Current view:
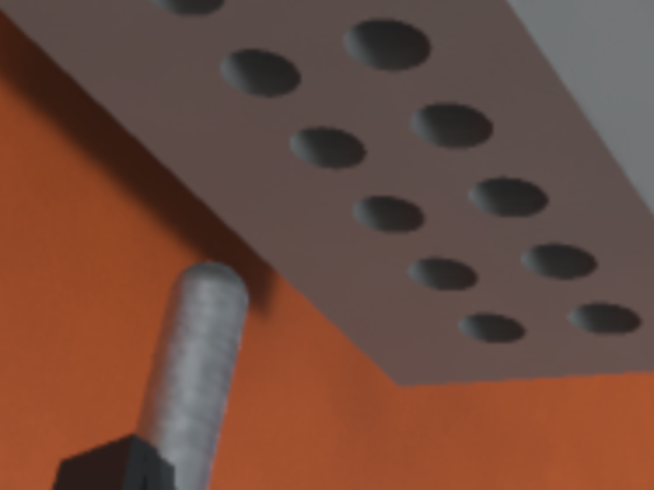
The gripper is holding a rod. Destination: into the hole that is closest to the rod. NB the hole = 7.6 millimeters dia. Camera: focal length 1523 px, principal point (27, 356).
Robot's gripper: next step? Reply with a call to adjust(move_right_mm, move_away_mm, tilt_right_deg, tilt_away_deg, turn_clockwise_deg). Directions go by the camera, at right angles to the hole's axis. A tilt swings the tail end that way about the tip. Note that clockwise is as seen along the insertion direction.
adjust(0.0, -0.1, 0, 0, 0)
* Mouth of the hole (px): (260, 73)
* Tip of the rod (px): (215, 267)
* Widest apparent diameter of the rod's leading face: 37 px
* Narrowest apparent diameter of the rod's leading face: 16 px
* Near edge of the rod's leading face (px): (217, 259)
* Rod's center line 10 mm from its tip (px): (192, 368)
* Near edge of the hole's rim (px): (265, 50)
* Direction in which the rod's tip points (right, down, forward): [0.25, -0.89, 0.37]
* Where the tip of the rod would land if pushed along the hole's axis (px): (259, 74)
